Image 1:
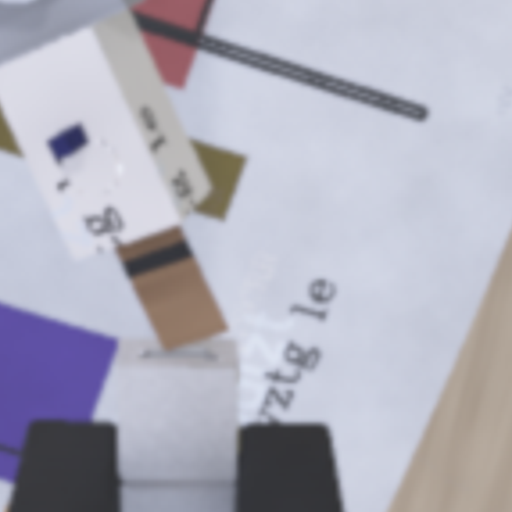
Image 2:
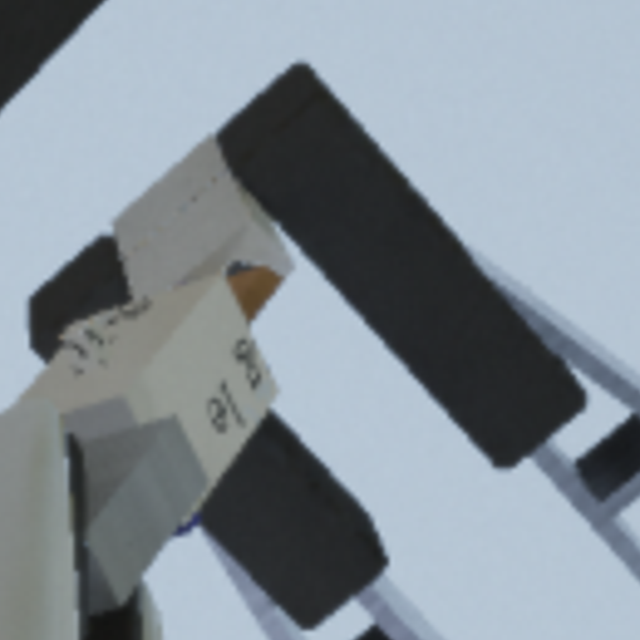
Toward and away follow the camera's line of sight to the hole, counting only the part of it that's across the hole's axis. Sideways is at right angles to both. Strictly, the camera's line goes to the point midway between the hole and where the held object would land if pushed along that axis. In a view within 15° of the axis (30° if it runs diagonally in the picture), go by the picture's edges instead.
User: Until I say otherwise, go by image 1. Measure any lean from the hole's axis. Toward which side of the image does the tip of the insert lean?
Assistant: Right

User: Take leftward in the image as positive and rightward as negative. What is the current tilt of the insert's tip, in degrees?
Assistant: -25°

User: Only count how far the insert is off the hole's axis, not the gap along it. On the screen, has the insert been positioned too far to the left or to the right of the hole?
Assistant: It has been positioned too far to the right.

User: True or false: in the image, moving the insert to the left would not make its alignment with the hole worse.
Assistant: True

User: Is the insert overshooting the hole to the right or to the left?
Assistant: right

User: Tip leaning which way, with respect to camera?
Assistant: Toward the camera.

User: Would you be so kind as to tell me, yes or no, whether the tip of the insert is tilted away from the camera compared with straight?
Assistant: No

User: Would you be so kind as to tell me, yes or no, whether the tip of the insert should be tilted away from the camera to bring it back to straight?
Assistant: Yes
